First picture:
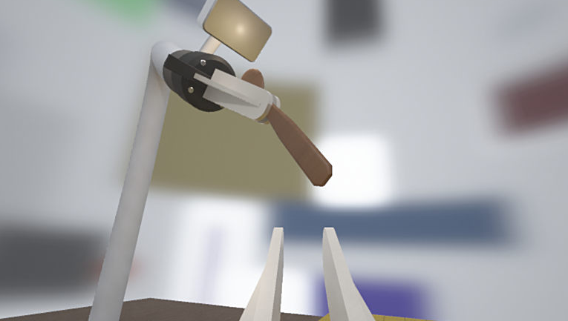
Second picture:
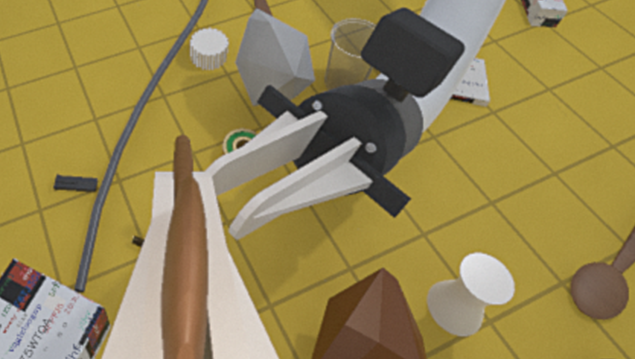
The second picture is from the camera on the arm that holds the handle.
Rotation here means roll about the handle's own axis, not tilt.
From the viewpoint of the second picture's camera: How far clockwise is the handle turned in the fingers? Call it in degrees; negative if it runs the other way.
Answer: 4

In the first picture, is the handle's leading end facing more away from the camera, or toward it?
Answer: toward

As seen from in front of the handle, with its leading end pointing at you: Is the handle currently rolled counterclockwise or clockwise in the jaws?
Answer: counterclockwise
